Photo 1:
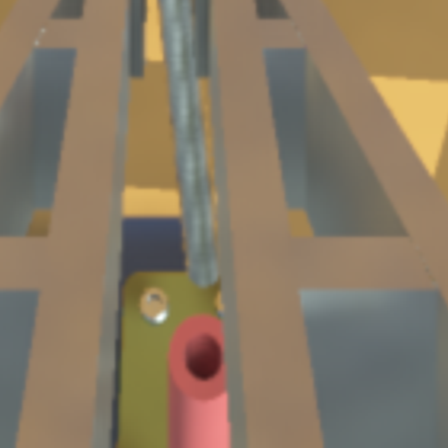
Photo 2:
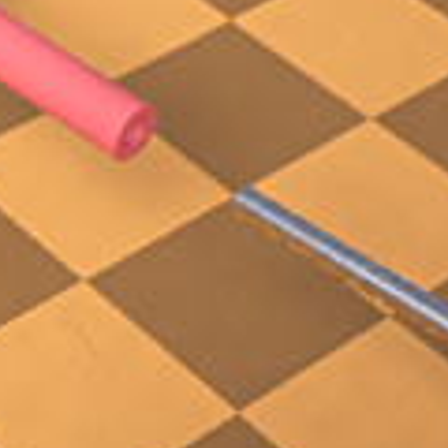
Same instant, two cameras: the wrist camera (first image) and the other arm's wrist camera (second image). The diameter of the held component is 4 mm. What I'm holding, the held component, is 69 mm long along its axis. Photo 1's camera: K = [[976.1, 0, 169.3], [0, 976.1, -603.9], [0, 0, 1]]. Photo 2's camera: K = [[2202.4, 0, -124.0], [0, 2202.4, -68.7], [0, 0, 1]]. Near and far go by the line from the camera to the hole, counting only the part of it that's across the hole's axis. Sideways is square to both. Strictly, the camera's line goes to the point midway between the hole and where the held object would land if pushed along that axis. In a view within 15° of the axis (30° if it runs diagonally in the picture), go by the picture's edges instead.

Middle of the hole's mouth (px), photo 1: (203, 356)
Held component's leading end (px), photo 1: (204, 266)
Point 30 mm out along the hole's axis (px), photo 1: (206, 186)
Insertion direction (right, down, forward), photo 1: [0.00, 0.95, 0.32]
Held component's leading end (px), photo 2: (240, 198)
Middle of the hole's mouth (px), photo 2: (135, 134)
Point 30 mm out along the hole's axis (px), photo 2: (318, 254)
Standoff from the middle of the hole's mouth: 1.74 cm
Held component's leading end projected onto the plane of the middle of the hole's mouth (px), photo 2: (136, 130)
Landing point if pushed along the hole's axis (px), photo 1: (202, 361)
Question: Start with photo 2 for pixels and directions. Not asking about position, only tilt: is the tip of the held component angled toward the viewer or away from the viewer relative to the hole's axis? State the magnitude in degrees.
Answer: 5° toward
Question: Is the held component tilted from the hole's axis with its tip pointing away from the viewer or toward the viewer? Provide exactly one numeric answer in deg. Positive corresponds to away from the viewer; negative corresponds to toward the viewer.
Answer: -5
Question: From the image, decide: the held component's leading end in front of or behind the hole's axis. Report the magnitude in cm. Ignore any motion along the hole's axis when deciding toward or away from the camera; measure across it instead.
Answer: 0.02 cm in front
